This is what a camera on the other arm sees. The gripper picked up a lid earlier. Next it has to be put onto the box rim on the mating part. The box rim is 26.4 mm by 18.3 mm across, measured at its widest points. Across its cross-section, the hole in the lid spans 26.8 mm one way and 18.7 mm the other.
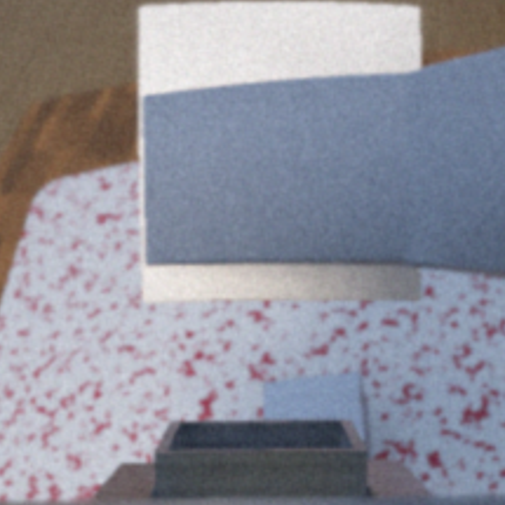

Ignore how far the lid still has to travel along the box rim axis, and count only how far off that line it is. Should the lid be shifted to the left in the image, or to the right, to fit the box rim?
It should be shifted to the left.
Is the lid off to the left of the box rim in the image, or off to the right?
It's off to the right.
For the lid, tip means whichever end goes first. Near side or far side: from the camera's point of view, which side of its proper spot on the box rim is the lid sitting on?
Near side
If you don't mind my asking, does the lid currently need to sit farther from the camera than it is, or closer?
farther
